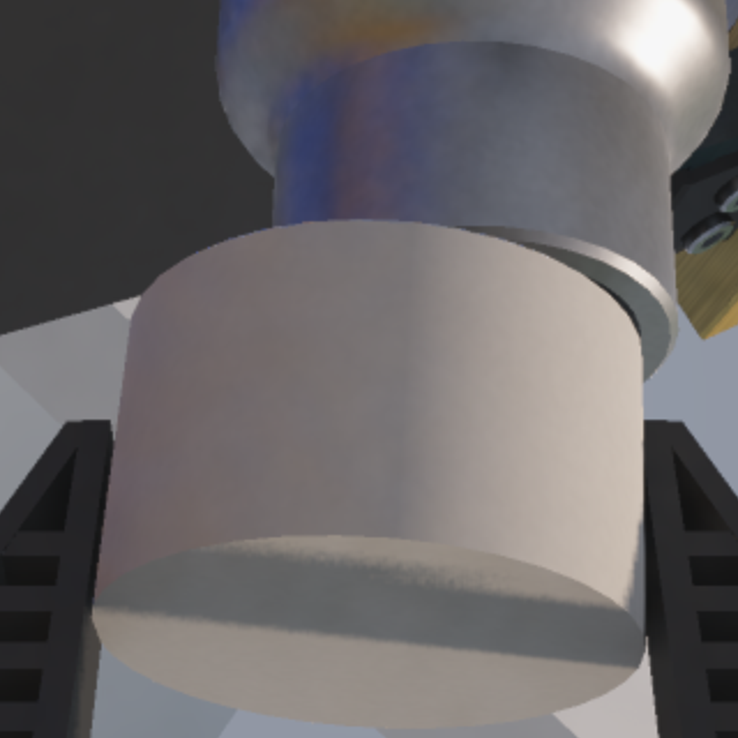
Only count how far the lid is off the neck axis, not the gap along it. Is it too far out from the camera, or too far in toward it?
Too far in toward the camera, 6.5 mm.

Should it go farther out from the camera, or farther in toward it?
Farther out from the camera, 6.5 mm.

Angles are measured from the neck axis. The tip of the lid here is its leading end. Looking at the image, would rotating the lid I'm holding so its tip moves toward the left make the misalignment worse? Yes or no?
No

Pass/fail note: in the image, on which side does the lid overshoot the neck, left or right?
Left

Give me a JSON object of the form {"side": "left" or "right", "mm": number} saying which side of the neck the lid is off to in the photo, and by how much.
{"side": "left", "mm": 5.8}

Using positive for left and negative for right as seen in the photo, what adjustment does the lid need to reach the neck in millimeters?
-5.8 mm
